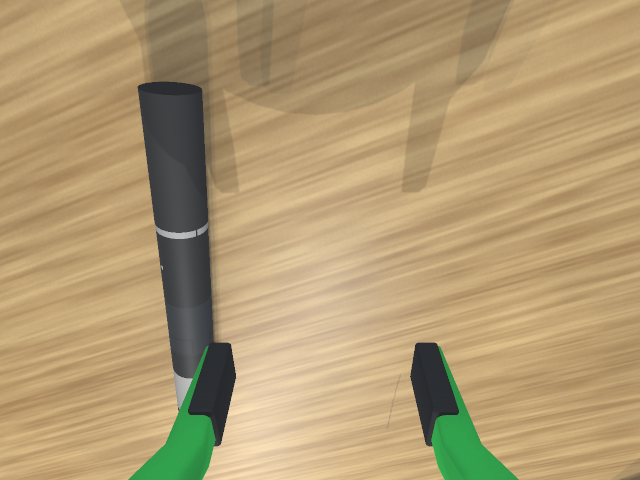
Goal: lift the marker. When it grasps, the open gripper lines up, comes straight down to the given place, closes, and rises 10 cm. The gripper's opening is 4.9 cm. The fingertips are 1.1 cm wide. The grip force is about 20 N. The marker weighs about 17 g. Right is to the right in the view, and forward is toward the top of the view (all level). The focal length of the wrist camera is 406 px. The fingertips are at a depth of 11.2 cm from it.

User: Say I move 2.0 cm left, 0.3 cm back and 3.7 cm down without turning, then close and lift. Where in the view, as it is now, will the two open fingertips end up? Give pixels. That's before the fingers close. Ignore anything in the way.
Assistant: (199, 284) and (336, 284)

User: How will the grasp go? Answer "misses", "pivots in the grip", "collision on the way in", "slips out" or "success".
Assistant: collision on the way in

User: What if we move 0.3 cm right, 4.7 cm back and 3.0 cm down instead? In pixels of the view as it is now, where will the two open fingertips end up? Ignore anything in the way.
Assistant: (268, 384) and (391, 385)
